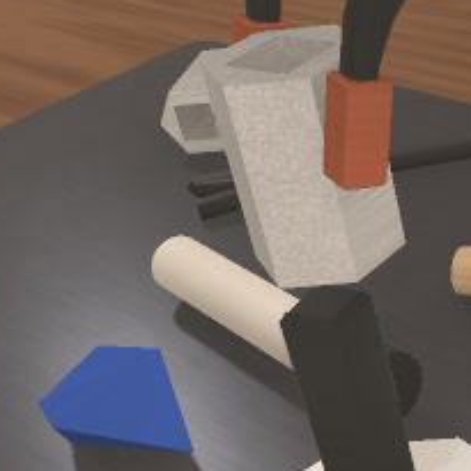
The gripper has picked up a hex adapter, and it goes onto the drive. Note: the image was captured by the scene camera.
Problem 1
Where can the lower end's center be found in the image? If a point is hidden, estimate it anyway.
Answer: [330, 251]
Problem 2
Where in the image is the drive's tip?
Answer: [323, 301]
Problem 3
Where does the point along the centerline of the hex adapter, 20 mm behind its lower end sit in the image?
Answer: [304, 146]
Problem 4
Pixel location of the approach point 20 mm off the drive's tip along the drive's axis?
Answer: [296, 203]
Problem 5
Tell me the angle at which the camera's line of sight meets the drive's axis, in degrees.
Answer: 59°
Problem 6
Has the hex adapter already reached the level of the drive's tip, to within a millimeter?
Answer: No
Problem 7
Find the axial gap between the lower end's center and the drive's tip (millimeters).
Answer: 10.5 mm
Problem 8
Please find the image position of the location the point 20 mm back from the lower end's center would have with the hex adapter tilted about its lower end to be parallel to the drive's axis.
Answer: [303, 146]
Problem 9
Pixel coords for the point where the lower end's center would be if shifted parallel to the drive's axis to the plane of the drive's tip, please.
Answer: [344, 301]
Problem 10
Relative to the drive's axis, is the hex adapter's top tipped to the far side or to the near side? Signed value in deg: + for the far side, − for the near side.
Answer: +1
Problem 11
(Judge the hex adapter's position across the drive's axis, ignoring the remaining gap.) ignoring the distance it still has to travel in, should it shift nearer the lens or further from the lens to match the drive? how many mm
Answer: further from the lens, 1.8 mm
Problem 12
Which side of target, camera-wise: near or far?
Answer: Near.
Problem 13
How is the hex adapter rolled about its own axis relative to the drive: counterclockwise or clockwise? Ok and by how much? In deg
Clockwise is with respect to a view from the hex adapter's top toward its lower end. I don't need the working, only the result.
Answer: Clockwise, 7°
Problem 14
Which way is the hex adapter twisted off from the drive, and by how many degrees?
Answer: Clockwise, 7°
